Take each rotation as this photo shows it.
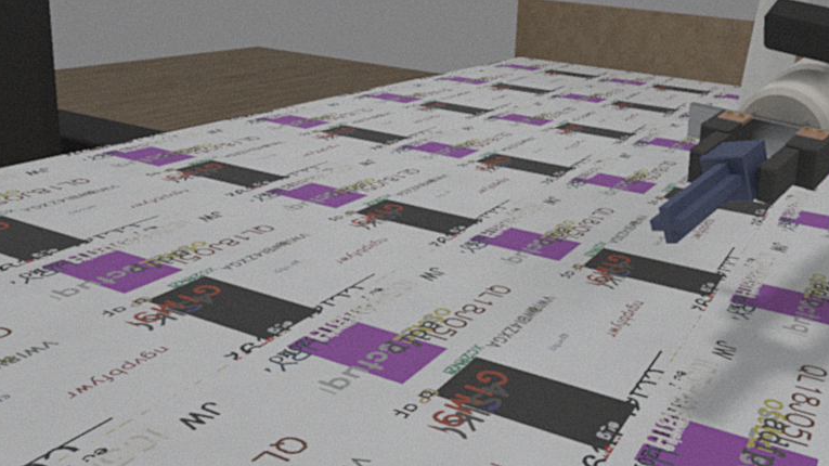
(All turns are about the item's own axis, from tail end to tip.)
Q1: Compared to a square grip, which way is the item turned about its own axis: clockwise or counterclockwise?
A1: counterclockwise
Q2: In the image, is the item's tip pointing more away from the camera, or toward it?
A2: toward
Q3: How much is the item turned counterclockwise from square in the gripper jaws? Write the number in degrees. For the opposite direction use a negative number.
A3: 17
